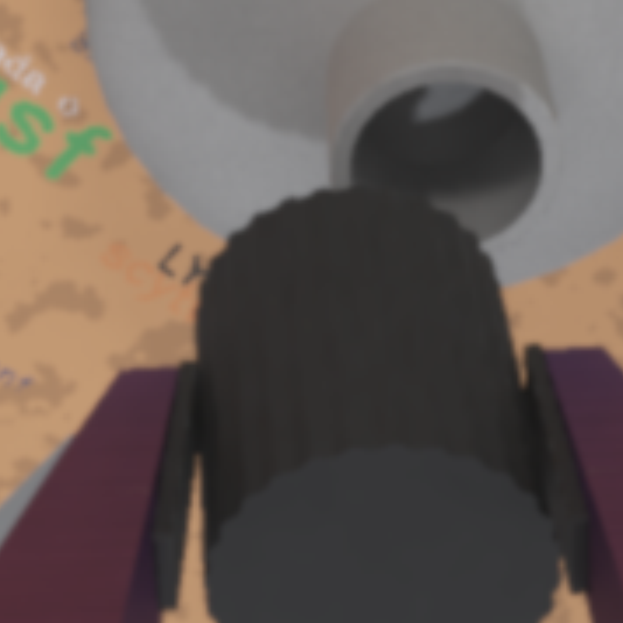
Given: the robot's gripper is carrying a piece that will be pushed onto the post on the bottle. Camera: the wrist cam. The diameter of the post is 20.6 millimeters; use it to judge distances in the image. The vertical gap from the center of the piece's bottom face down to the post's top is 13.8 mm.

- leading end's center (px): [347, 312]
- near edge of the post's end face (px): [438, 67]
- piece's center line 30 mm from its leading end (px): [381, 567]
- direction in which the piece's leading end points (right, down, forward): [-0.03, -0.56, 0.83]
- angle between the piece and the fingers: 17°
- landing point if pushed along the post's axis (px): [344, 226]
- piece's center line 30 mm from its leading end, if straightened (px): [358, 546]

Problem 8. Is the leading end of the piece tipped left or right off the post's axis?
left

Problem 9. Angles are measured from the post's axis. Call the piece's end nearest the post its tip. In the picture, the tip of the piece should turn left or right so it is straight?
right

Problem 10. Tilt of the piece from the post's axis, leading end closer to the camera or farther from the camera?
closer

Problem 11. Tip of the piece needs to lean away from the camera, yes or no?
Yes

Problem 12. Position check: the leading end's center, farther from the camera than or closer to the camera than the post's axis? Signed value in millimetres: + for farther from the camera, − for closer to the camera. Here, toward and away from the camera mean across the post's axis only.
5.1
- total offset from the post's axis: 10.7 mm
